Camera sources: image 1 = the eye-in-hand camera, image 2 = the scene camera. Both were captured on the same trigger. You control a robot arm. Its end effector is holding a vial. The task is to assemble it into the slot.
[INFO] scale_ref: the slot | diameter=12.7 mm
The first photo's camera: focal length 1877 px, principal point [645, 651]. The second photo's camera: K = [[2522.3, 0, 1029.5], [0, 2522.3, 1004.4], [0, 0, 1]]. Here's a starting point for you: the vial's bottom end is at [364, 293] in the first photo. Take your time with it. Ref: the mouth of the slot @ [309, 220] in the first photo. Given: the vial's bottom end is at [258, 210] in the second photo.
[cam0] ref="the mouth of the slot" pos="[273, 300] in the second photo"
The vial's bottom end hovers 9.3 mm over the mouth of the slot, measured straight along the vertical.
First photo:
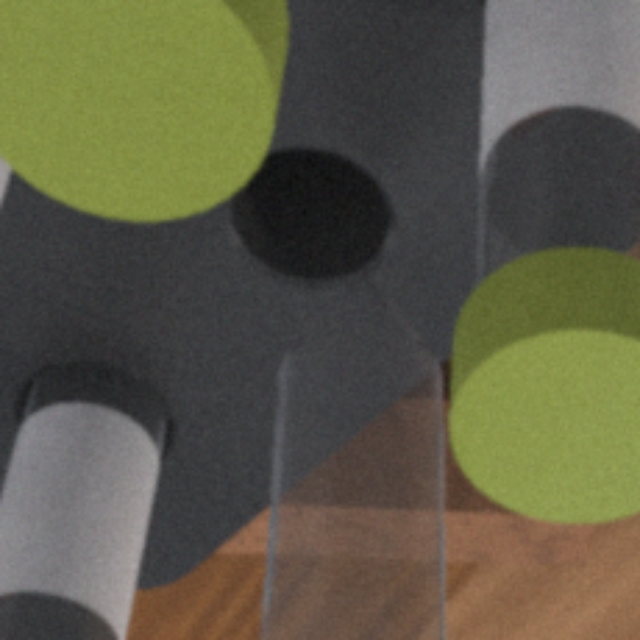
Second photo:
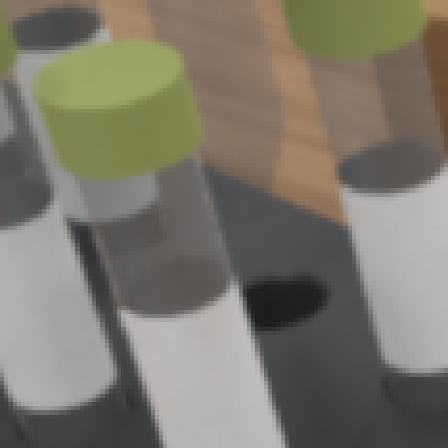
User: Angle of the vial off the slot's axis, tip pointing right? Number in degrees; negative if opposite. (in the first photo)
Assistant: -2

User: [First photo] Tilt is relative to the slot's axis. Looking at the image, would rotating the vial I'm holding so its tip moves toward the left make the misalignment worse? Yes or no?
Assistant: Yes

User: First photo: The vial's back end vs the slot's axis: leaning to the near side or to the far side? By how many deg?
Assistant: 1° to the near side
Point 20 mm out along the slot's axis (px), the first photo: [287, 383]
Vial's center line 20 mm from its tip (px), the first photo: [359, 470]
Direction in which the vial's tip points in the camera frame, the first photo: [-0.08, -0.75, 0.66]
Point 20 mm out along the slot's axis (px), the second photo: [229, 146]
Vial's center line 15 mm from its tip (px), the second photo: [225, 89]
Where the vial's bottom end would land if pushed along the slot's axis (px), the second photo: [277, 279]
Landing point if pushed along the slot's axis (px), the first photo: [371, 221]

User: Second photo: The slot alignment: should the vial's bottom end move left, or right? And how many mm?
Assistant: 1.2 mm left

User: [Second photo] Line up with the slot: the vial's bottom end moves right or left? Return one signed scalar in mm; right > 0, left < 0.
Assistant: -1.2
